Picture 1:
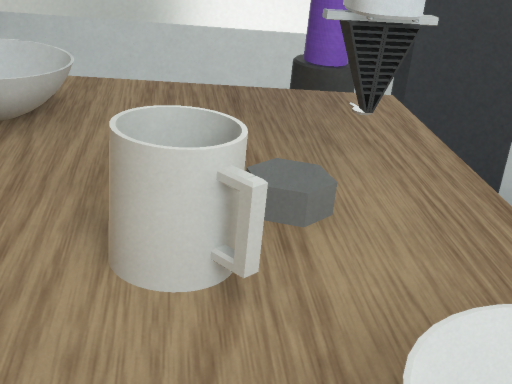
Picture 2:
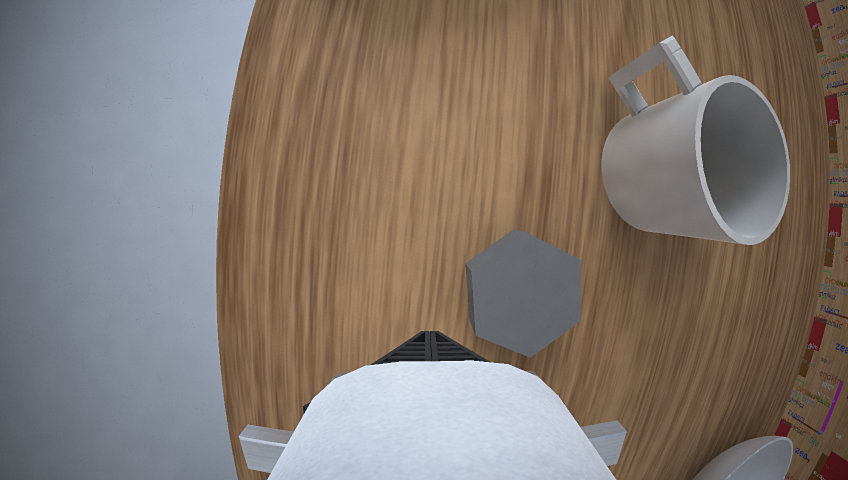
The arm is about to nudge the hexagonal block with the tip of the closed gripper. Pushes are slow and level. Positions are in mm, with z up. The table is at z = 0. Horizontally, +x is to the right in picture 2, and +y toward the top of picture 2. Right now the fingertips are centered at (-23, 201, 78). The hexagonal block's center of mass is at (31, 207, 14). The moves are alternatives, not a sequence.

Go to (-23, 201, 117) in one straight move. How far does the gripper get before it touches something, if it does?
All the way

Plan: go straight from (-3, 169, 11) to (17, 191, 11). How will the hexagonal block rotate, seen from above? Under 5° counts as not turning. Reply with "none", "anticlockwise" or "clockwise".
none

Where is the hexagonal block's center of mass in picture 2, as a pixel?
(522, 292)

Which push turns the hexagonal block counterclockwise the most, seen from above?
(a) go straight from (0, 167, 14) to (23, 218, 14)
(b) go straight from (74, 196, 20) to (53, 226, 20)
(b)
